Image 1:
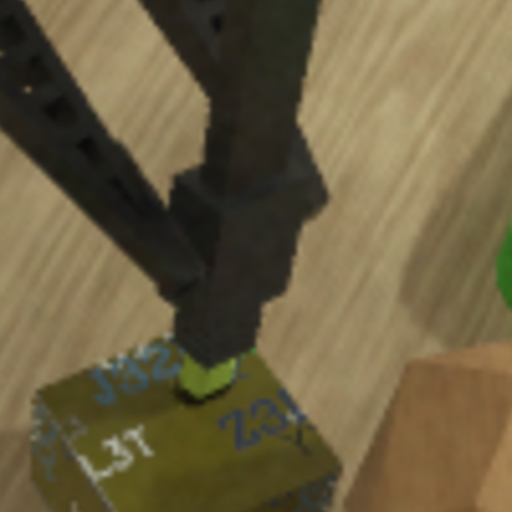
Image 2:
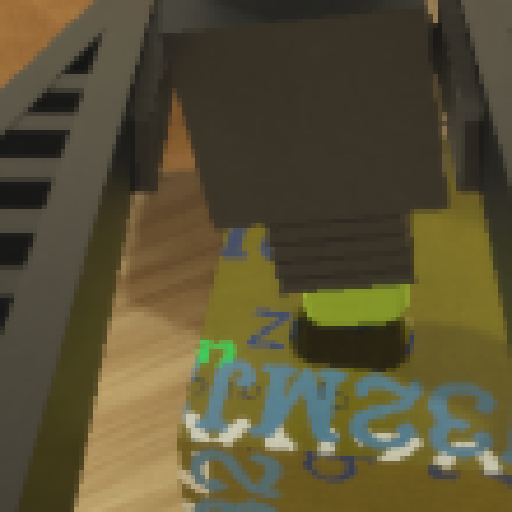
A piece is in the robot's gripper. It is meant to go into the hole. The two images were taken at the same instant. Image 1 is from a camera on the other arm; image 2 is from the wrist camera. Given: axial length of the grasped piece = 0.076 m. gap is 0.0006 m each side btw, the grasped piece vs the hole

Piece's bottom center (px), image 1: (206, 381)
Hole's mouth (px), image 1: (200, 385)
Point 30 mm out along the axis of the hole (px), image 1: (221, 271)
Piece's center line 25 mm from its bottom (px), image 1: (226, 267)
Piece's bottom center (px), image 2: (357, 298)
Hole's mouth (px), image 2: (351, 334)
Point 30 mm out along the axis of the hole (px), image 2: (357, 80)
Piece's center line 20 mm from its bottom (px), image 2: (329, 156)
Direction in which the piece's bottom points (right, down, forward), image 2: [0.13, 0.67, 0.73]
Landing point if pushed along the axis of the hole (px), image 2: (356, 322)
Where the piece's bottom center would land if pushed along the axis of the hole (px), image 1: (204, 392)
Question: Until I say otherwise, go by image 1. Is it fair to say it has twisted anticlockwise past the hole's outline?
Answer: Yes
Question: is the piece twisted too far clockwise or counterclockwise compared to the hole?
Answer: counterclockwise
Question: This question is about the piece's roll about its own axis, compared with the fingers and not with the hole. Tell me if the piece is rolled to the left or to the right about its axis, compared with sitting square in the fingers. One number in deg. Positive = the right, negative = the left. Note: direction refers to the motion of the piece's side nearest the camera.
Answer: 0
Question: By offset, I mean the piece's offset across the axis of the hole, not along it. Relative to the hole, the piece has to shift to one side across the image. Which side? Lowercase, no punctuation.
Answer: left
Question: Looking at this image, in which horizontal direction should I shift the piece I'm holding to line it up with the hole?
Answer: To the left.
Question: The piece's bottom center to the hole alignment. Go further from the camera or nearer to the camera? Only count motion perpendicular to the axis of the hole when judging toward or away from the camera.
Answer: Further
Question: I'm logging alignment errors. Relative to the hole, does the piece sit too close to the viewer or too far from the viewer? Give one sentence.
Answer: It sits too close to the viewer.
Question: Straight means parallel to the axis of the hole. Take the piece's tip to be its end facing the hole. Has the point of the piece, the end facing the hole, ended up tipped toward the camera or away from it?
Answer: Toward the camera
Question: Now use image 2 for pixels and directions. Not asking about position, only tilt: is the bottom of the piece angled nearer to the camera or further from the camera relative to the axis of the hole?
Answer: Further
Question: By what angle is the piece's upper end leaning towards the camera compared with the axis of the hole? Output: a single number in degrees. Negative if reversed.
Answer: 8
